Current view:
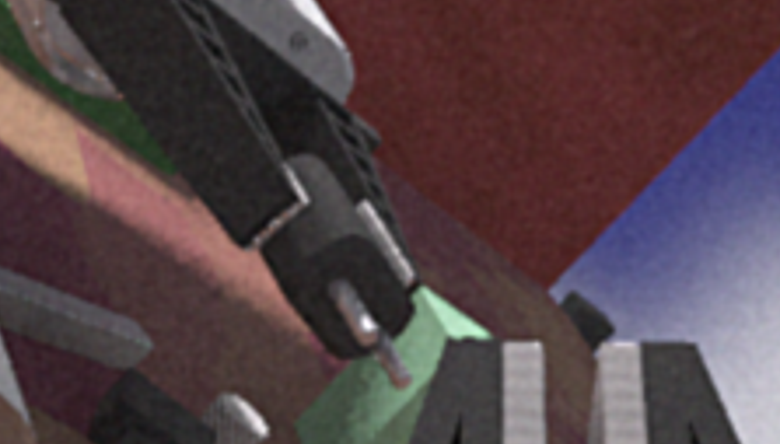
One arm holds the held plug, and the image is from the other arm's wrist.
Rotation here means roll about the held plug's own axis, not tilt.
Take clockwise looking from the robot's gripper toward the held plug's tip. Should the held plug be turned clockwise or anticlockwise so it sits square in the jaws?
Clockwise
